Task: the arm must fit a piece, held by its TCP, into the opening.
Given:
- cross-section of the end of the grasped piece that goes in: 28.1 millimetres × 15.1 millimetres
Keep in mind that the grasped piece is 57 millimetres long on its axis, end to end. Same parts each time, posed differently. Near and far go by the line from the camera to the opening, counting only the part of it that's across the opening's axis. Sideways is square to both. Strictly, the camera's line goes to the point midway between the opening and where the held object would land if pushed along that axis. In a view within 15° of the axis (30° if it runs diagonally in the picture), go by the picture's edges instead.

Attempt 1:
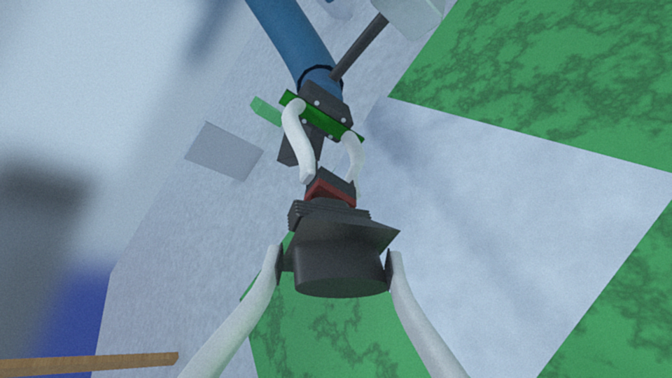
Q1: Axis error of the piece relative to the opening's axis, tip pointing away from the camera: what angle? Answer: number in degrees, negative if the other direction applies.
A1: -9
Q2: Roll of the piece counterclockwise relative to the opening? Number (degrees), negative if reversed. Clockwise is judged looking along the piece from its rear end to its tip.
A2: 14
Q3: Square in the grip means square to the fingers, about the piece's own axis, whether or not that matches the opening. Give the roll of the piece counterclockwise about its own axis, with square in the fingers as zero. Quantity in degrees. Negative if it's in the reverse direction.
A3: -21
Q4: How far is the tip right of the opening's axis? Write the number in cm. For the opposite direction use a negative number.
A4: -0.11
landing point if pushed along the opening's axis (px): [328, 197]

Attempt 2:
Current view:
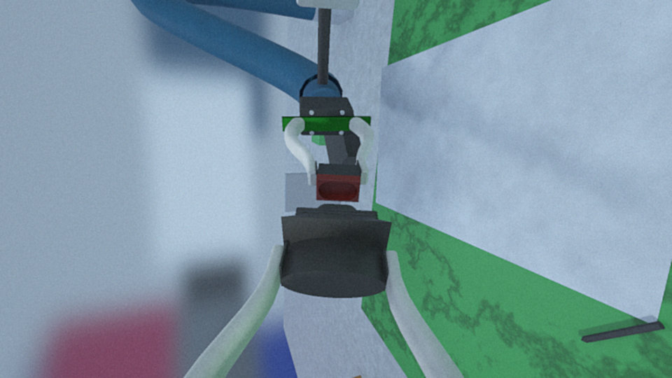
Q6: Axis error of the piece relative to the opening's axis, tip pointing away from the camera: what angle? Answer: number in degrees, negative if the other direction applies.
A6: 0
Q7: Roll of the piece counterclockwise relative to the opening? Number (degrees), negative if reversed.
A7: 0
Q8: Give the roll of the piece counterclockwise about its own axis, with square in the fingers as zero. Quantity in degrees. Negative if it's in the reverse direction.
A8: 0
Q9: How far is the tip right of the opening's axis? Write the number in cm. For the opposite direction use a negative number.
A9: 0.00
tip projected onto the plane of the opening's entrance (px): [337, 191]

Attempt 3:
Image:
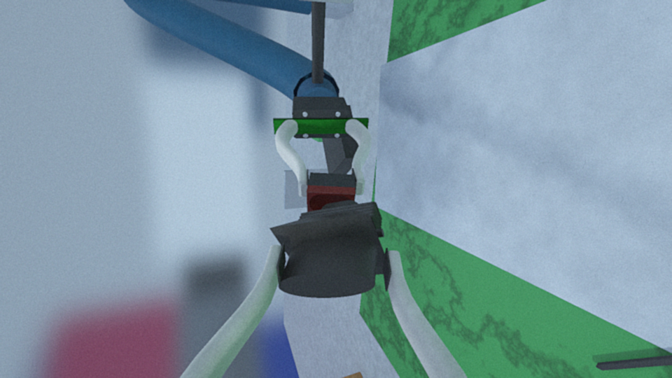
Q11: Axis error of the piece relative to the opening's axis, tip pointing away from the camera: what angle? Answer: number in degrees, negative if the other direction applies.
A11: -3
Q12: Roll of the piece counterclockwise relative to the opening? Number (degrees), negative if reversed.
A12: 22
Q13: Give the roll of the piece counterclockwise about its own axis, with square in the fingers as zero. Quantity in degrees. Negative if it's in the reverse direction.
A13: 23
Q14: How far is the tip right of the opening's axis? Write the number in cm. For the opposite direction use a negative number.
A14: 0.77
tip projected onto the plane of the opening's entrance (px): [341, 205]

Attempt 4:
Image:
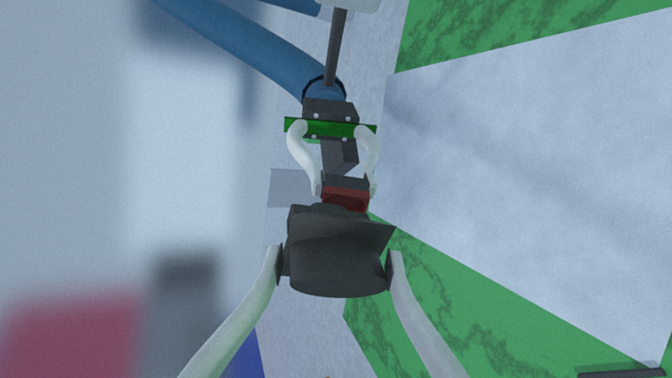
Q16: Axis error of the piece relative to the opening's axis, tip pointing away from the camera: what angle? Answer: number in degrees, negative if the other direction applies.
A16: -1
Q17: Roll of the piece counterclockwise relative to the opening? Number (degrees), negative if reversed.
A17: -9
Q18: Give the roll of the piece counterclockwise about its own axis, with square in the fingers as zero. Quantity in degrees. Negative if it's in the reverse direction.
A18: -15
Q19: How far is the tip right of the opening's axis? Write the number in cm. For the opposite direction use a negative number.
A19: -1.16
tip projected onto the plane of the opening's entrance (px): [327, 203]

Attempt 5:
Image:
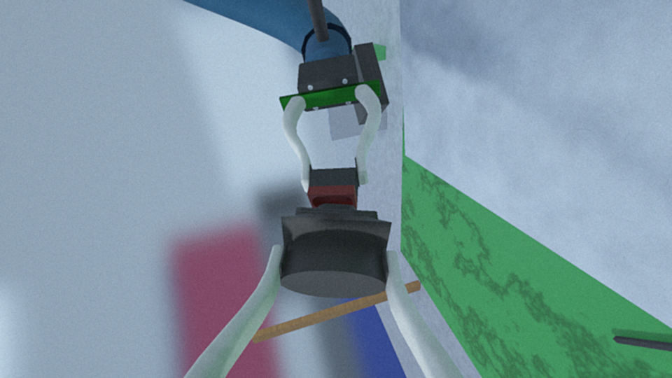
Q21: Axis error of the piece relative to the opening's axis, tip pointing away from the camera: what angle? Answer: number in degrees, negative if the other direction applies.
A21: 17
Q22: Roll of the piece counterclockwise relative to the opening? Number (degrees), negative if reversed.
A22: -11
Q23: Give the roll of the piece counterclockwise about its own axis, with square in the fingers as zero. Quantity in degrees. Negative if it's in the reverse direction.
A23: 0
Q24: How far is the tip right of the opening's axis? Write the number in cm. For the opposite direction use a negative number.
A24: 0.37
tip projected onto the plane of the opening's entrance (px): [337, 201]

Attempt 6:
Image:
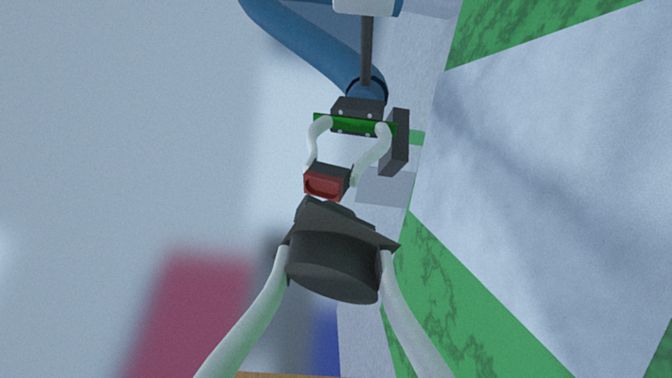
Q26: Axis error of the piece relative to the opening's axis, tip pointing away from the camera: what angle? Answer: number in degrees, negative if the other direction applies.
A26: 11
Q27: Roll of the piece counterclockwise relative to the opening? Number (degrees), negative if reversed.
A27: -28
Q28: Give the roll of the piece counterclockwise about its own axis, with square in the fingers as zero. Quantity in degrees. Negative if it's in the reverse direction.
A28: -28
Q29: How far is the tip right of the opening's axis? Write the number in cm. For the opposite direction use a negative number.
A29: 1.92
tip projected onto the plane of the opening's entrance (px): [352, 185]

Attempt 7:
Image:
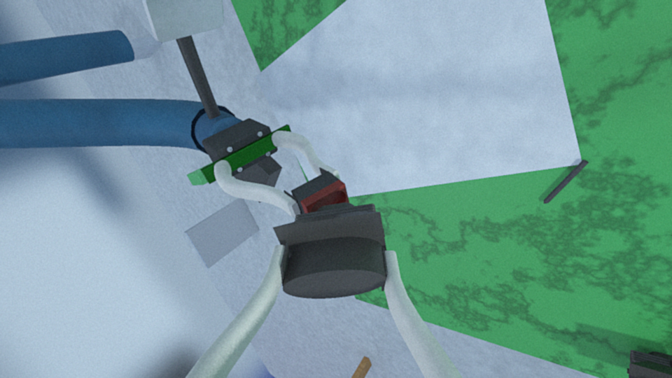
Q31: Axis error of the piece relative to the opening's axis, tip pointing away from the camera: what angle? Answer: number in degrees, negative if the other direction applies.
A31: 18
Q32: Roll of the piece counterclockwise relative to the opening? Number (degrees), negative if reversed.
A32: 0
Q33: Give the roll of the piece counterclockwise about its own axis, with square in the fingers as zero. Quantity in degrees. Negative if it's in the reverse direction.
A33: 14
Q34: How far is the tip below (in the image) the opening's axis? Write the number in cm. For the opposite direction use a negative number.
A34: 0.00
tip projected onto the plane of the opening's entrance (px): [329, 205]

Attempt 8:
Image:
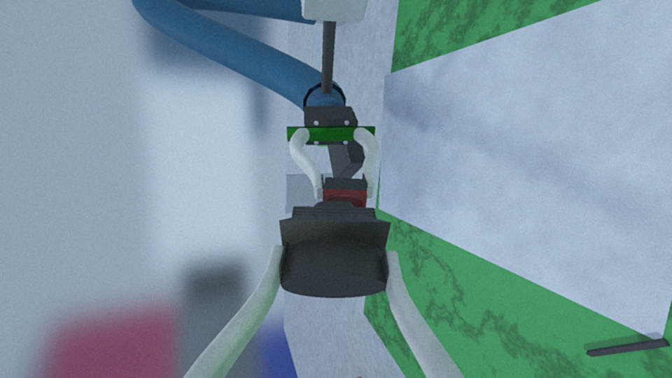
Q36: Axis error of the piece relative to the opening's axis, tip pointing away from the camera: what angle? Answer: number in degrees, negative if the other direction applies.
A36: -4
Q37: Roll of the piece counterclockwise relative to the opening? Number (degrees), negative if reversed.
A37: 0
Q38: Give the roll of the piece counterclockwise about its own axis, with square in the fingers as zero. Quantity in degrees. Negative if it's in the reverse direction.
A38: 0
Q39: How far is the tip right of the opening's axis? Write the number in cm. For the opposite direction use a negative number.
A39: -0.74
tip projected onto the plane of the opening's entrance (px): [334, 192]
